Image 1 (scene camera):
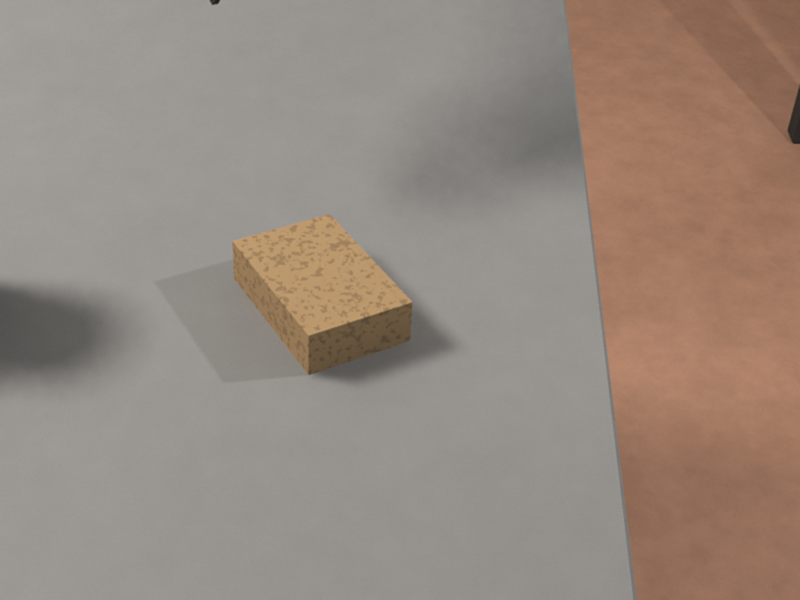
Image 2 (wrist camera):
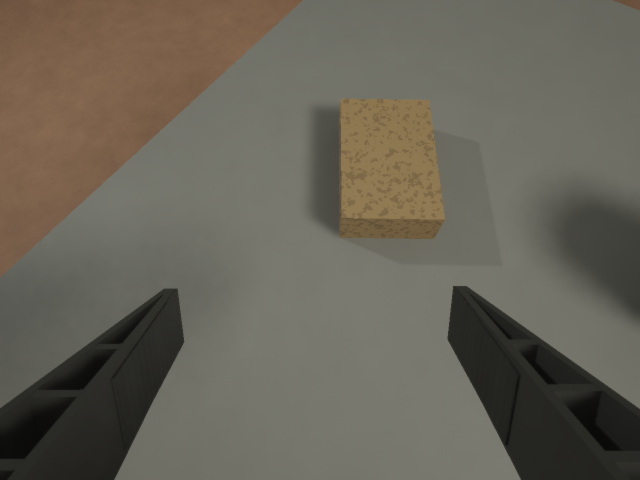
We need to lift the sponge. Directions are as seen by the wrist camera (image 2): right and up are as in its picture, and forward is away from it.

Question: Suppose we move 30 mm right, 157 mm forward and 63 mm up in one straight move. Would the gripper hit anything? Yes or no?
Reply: Yes

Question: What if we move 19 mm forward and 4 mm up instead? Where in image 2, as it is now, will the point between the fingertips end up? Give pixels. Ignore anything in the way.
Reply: (316, 292)

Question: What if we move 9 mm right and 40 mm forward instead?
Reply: (340, 295)

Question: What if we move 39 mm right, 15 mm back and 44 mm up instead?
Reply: (477, 143)

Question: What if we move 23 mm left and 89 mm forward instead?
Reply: (270, 282)
